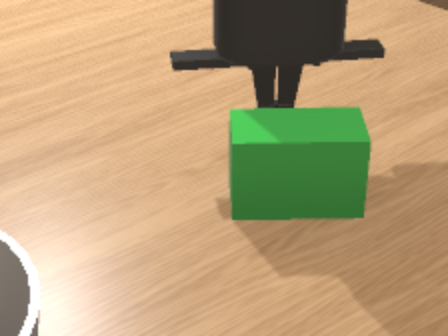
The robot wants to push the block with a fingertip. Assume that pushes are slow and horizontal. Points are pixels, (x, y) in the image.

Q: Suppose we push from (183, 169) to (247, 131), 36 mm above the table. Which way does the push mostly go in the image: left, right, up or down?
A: right

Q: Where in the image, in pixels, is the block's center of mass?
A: (296, 163)

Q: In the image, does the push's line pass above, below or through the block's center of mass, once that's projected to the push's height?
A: Above it

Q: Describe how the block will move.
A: It slides, and turns clockwise by about 20° (seen from above).
